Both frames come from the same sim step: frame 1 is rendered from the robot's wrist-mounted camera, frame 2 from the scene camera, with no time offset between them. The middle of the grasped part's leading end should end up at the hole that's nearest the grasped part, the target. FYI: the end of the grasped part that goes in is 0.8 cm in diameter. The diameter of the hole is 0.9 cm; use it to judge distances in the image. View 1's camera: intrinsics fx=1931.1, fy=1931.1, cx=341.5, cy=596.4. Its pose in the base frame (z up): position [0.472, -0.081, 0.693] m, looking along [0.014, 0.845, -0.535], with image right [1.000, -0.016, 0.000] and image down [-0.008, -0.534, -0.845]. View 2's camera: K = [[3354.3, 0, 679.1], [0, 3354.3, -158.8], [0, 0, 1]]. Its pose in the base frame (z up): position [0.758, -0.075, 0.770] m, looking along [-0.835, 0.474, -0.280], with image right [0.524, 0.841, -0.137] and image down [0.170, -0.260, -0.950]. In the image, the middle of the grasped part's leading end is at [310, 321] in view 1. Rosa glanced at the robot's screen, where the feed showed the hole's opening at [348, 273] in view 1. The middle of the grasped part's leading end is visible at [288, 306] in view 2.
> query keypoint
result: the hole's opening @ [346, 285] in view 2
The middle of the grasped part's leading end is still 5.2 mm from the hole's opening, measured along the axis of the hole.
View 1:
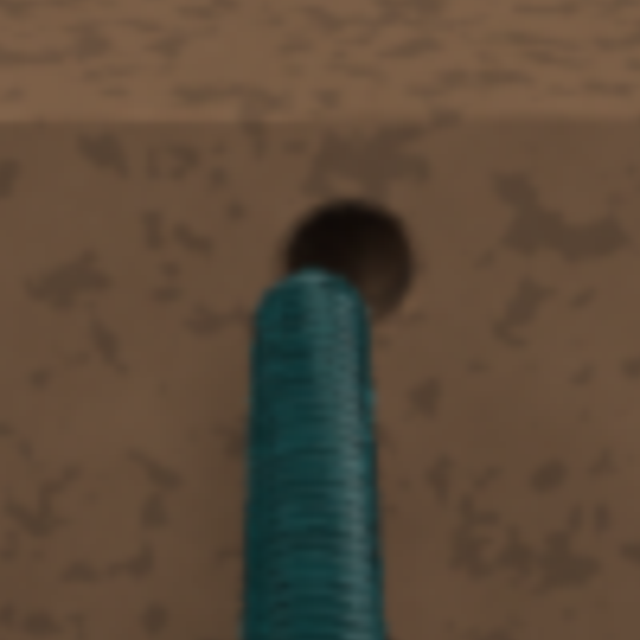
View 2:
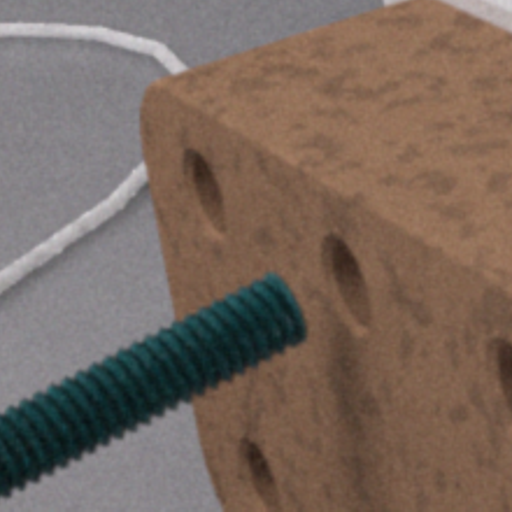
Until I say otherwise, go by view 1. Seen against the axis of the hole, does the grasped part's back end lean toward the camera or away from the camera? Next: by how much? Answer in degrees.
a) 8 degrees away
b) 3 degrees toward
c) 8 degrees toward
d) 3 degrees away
a
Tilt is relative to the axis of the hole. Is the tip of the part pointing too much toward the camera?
Yes
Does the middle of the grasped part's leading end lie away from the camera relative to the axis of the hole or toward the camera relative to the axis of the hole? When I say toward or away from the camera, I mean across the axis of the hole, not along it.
away
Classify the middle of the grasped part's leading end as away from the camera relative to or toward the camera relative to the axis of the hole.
away
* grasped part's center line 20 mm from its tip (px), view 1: [312, 504]
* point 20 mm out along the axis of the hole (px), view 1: [355, 404]
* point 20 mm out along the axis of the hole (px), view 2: [159, 353]
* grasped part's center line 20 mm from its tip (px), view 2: [107, 400]
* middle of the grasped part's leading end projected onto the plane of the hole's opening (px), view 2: [336, 289]
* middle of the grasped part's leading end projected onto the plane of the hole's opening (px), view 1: [310, 289]
